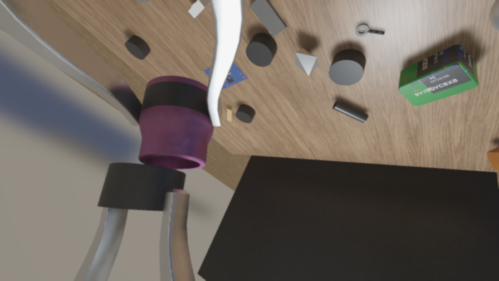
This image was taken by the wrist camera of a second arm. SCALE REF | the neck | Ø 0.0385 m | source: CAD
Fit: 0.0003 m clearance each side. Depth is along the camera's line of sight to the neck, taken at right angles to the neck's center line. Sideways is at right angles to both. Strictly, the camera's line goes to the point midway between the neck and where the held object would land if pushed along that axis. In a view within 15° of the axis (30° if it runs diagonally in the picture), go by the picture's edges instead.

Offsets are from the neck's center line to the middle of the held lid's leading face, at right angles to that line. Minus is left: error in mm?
-12 mm

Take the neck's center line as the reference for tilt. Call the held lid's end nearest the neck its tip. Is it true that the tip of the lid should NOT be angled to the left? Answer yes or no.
no

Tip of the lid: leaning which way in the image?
Right

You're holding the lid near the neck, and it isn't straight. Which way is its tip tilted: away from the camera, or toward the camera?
toward

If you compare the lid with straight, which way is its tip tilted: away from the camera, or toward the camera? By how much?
Toward the camera, 3 degrees
